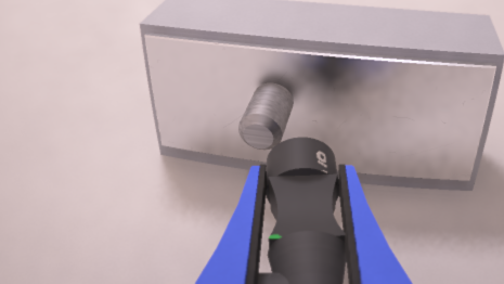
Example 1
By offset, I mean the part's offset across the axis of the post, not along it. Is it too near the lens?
No
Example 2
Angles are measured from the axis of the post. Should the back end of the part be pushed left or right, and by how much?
Left, 13°
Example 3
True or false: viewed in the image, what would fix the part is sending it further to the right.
False
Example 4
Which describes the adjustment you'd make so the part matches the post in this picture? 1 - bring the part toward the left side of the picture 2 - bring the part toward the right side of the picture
1
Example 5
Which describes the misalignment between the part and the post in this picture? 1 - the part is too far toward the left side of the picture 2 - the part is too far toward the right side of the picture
2
